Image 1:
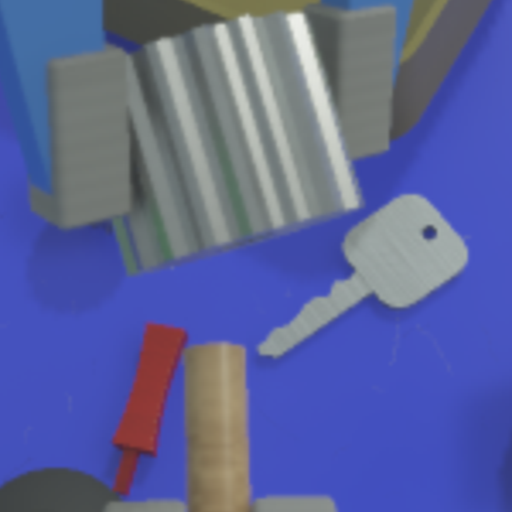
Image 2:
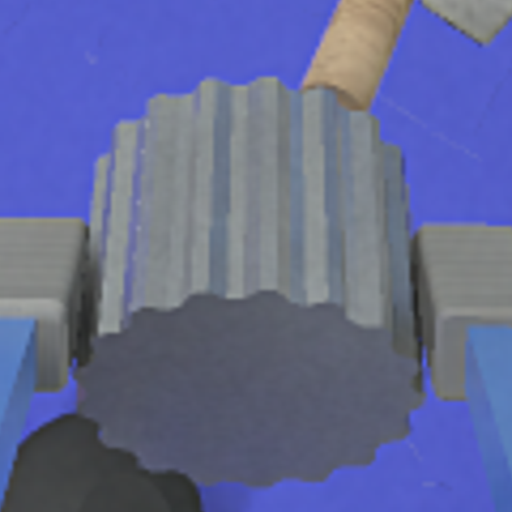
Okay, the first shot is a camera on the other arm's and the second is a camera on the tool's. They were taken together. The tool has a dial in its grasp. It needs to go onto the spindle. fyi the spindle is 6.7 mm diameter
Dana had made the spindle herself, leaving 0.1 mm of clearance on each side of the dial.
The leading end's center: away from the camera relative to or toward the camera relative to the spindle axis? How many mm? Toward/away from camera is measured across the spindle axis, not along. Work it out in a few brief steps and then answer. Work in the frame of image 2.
Image 2: leading end at (251, 185), spindle at (330, 108)
Image 1: leading end at (245, 242), spindle at (214, 349)
Let g be the gap along the axis, d the offset away from image 2's camera, and s the offset to the right in image 2
s ≈ -3.7 mm
In image 2 it looks 8.8 mm out along the axis: 0.79 g + 0.61 d + 0.01 s = 8.8
In image 1 it looks 11.7 mm out along the axis: 0.98 g - 0.19 d + 0.05 s = 11.7
Solving: g = 11.9 mm, d = -1.0 mm
Final answer: 1.0 mm toward

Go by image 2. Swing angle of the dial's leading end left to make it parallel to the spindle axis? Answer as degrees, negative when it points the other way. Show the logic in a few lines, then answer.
Leading end at (251, 185)
20 mm back along its center line: (248, 384)
If it were straight, that would be at (163, 379)
The difference has a component of 80.0 px right
At about 12.97 px/mm, that's 80.0 / 12.97 = 6.2 mm
Its rear end leans asin(6.2 / 20) = 18° that way, so its leading end points left
Final answer: -18

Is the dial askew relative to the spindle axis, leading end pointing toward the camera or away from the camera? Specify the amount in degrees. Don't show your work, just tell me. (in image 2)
9° away

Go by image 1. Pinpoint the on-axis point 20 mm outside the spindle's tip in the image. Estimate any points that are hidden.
(208, 172)

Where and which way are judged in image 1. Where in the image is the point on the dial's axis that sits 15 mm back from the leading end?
(206, 110)

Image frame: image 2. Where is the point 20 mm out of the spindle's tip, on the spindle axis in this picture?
(255, 283)

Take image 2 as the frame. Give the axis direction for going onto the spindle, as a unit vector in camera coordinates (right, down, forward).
[0.36, -0.68, 0.64]

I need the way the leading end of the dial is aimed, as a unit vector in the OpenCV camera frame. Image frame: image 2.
[0.03, -0.68, 0.73]

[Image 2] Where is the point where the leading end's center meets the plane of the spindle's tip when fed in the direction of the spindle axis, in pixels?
(296, 86)

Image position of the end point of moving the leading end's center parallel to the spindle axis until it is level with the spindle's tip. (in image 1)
(249, 348)
